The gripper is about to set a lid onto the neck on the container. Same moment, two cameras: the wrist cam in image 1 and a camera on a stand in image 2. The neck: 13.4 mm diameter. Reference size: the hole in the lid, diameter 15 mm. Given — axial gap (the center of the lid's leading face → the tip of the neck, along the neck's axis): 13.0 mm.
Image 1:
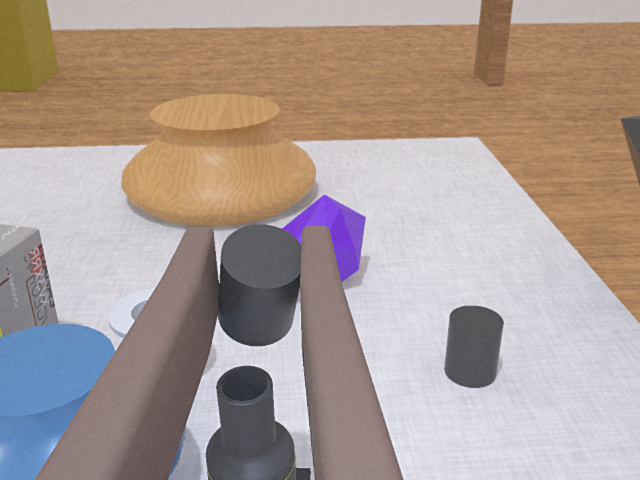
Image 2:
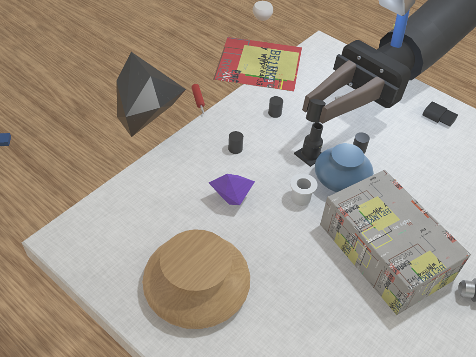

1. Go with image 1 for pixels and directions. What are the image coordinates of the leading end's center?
x=255, y=315
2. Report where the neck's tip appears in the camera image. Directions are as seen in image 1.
x=244, y=384
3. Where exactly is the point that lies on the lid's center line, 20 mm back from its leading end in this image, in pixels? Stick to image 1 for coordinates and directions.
x=262, y=261
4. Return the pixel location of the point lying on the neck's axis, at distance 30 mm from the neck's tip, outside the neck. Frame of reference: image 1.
x=235, y=280
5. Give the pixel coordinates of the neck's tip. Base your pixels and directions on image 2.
x=317, y=126
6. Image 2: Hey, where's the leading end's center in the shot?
x=313, y=119
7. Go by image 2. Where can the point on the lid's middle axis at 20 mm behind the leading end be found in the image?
x=317, y=103
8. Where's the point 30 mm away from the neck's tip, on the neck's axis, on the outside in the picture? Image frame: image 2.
x=323, y=106
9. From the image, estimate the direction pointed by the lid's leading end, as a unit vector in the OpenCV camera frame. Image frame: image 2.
[-0.19, 0.87, 0.46]
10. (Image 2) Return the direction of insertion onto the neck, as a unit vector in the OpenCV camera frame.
[-0.10, 0.69, 0.71]
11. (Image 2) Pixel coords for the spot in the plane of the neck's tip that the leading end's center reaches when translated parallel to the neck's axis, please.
x=310, y=128
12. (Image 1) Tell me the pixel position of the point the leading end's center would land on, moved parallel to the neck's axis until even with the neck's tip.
x=258, y=356
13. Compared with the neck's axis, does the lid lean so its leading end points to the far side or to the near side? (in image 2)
Near side
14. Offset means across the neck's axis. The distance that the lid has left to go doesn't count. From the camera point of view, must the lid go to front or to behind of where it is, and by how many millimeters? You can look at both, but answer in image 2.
To behind, 7 mm
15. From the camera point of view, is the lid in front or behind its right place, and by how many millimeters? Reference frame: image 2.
In front, 7 mm
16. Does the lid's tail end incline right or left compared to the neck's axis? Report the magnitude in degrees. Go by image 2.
0 degrees
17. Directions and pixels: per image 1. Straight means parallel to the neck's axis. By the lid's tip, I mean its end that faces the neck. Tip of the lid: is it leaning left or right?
Left.
